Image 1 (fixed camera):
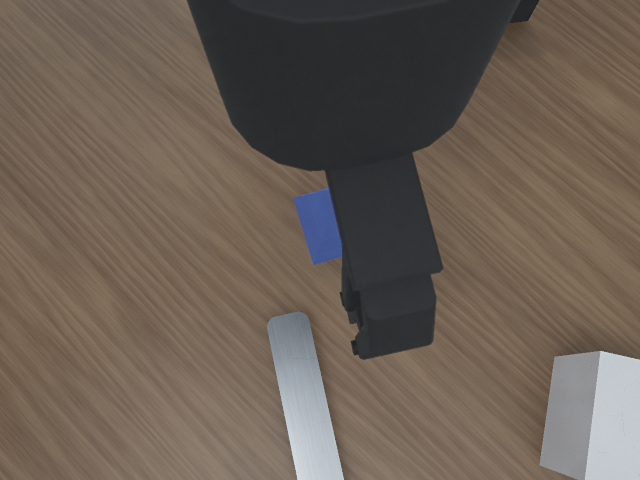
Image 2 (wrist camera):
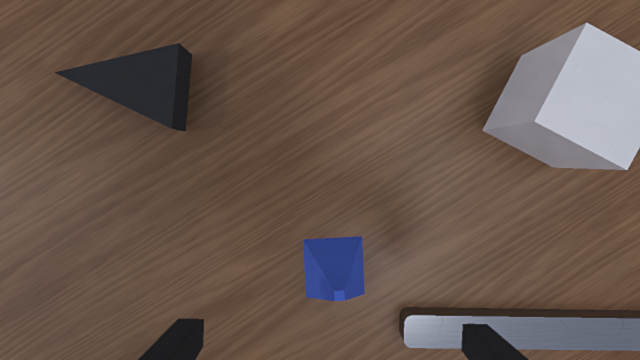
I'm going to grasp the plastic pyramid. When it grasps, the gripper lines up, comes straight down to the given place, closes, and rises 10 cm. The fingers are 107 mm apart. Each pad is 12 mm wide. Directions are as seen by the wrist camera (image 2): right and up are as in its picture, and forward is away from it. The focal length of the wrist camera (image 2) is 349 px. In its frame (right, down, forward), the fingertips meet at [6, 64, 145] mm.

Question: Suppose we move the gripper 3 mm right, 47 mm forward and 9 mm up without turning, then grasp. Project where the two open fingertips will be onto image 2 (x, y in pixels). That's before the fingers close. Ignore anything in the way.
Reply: [238, 279] and [432, 283]

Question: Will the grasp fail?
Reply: No
